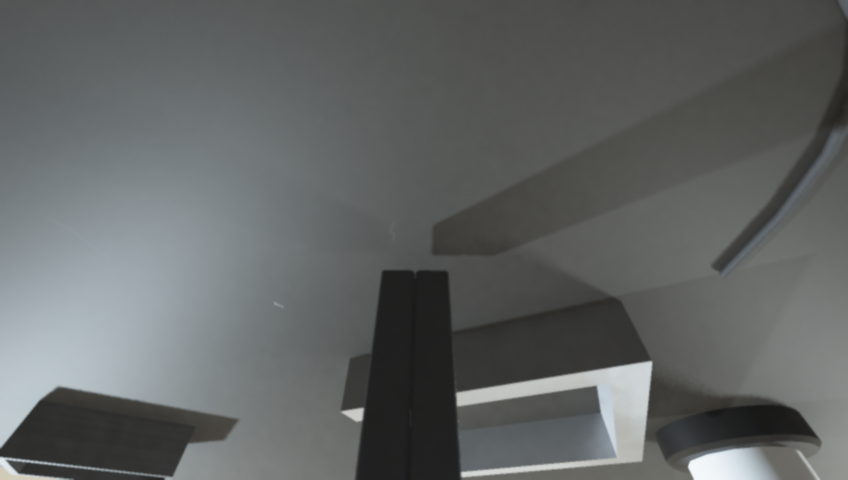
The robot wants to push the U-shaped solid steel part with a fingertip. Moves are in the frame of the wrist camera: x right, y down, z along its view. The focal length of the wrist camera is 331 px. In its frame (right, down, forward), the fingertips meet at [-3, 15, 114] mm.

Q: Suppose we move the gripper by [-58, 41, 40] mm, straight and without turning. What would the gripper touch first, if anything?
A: Nothing

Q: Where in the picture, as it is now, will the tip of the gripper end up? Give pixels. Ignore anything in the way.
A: [294, 360]

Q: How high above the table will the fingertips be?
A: 10 mm

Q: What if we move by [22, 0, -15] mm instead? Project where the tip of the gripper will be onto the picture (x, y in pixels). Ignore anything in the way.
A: [487, 290]

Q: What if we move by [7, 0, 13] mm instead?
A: [434, 279]
